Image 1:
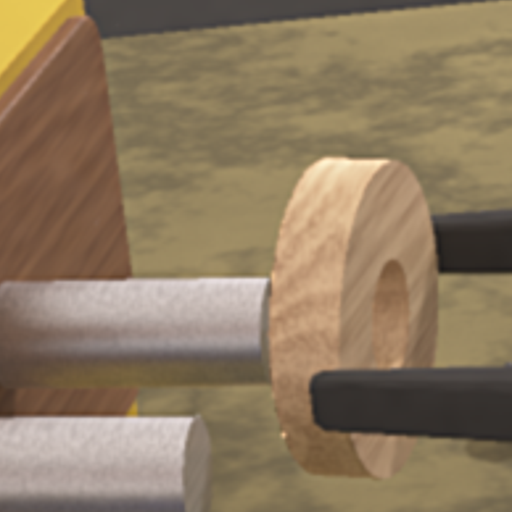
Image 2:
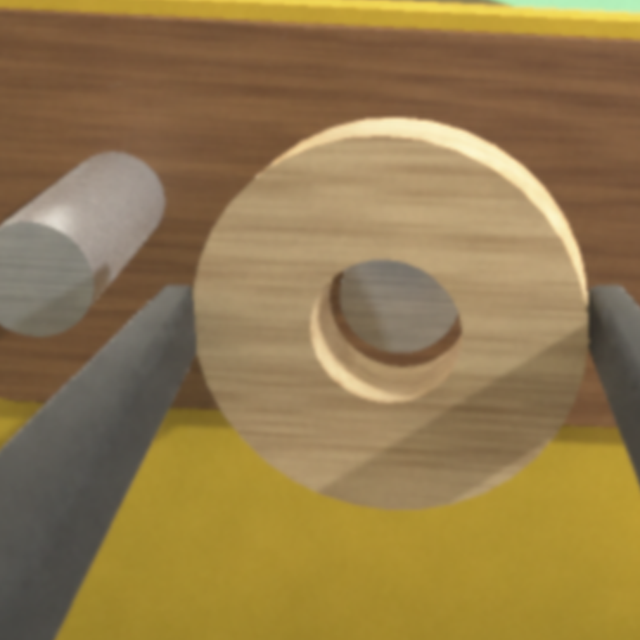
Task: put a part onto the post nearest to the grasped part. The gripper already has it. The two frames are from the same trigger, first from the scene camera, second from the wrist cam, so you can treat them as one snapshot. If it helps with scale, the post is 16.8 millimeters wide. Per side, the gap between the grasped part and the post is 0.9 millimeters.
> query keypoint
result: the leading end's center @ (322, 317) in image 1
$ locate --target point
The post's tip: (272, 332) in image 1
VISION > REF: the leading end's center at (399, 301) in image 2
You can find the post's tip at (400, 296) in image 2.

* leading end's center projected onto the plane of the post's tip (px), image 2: (400, 280)

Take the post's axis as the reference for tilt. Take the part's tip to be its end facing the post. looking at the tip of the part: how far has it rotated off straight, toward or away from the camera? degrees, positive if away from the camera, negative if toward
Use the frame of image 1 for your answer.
+7°

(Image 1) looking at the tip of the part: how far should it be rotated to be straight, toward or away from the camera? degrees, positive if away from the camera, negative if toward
-7°

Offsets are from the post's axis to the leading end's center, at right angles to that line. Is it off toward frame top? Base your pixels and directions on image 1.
Yes

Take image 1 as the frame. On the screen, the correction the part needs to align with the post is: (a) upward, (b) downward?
(b) downward
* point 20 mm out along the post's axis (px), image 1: (400, 330)
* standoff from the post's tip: 8 mm
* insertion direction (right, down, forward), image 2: [0.00, -0.30, 0.95]
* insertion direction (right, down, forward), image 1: [-0.97, 0.01, 0.24]

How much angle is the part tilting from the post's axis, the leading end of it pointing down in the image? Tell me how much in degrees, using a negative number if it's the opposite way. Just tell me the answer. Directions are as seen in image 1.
-3
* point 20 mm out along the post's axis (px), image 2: (397, 354)
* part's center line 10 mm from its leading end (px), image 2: (387, 329)

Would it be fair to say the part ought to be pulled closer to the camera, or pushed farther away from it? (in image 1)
pushed

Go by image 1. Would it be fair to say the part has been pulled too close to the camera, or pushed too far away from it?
pulled
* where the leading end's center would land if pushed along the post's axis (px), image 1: (270, 318)
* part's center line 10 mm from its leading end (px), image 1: (384, 319)
